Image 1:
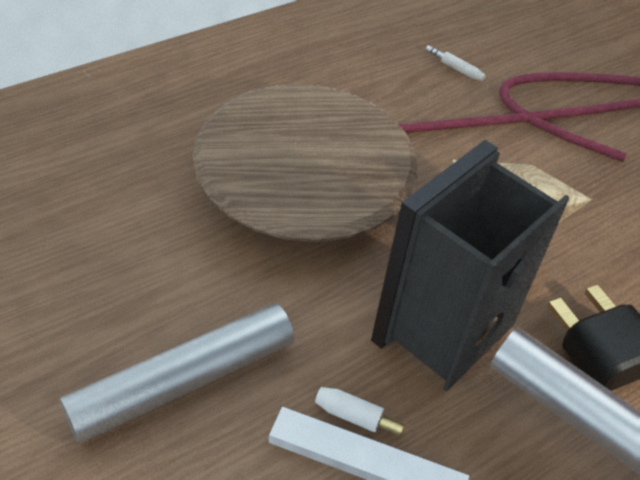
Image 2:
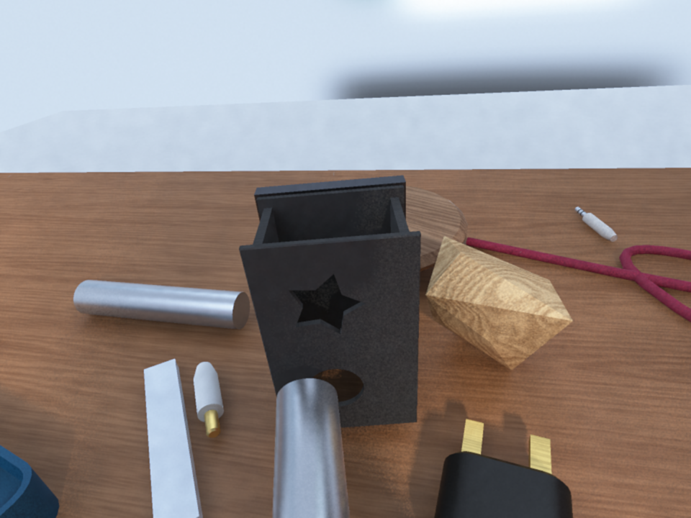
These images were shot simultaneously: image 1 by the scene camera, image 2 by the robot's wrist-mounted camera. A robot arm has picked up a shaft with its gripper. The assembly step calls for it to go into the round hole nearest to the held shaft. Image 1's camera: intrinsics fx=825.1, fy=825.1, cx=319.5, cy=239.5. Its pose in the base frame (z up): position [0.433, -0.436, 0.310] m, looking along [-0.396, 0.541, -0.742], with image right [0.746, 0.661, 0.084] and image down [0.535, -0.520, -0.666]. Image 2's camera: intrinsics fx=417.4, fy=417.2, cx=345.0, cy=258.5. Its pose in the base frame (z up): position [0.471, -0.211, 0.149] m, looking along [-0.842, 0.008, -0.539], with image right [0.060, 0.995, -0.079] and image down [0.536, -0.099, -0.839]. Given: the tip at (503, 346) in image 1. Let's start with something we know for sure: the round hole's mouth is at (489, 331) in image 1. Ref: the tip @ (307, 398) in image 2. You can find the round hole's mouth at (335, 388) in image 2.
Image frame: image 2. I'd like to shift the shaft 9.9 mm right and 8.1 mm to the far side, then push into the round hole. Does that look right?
No. Swing the shaft's back end 5° left and 3° to the near side, pivoting on its tip. Then make that move, and guide it straight in.
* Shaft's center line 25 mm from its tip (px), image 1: (556, 383)
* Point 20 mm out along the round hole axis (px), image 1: (527, 360)
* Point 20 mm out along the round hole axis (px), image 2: (336, 437)
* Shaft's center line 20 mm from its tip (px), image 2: (309, 456)
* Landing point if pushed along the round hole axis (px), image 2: (308, 372)
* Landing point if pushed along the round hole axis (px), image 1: (482, 330)
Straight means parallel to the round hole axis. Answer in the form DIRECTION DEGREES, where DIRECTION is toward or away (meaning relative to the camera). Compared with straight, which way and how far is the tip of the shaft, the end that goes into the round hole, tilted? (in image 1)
toward 5
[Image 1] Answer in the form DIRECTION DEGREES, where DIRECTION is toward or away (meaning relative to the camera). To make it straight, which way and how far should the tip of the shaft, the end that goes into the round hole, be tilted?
away 5
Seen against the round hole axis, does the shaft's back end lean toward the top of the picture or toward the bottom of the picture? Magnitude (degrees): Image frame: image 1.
1° up
